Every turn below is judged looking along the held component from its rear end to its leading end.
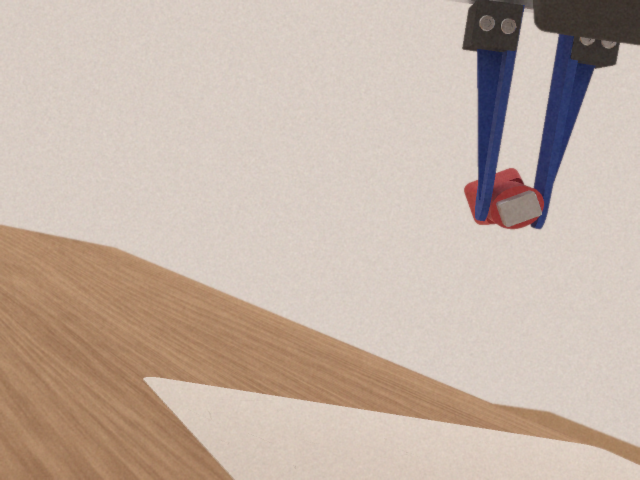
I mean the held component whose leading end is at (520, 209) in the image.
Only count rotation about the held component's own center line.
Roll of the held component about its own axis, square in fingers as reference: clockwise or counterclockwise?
Clockwise
